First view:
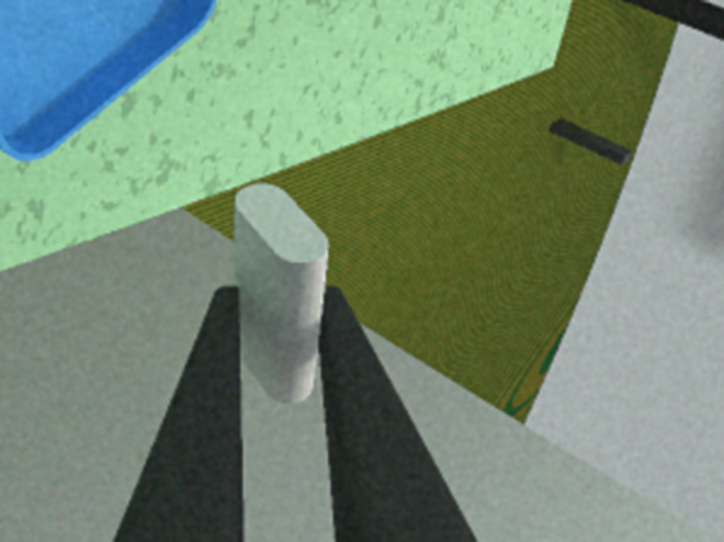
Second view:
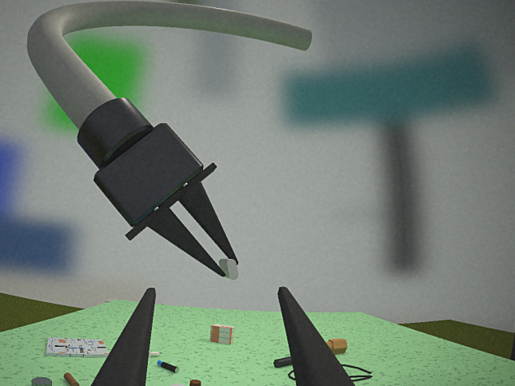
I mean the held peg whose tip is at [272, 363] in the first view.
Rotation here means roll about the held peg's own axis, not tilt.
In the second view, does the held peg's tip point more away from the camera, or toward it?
Toward
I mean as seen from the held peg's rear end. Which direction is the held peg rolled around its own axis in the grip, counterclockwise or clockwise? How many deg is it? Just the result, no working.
Counterclockwise, 29 degrees
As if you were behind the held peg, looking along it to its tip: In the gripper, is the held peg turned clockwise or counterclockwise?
Counterclockwise
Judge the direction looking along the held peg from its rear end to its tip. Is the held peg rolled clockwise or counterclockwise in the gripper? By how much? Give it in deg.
Counterclockwise, 29 degrees
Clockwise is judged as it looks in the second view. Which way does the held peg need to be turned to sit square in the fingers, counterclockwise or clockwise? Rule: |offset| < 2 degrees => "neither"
Counterclockwise
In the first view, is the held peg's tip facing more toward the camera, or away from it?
Away
